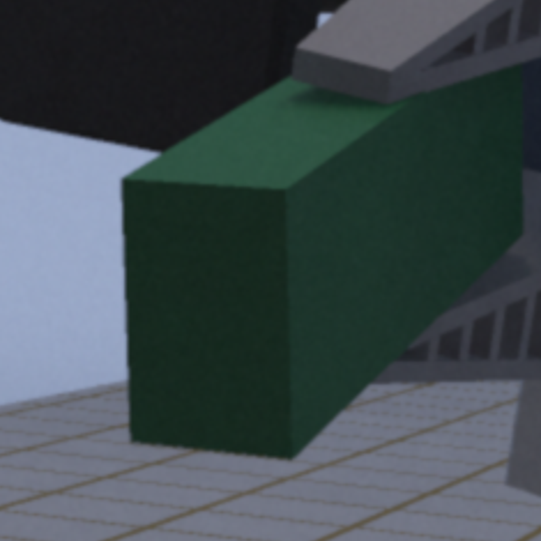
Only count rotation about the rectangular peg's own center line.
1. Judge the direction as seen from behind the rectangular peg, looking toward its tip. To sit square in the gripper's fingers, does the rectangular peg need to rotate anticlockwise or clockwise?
Anticlockwise
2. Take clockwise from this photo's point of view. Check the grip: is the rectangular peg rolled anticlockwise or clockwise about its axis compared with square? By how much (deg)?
Anticlockwise, 9°
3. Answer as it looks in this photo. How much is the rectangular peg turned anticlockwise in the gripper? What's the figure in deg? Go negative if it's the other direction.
9
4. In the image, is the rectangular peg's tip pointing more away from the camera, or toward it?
Toward
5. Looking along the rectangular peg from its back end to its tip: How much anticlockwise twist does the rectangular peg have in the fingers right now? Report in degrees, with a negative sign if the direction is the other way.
-9
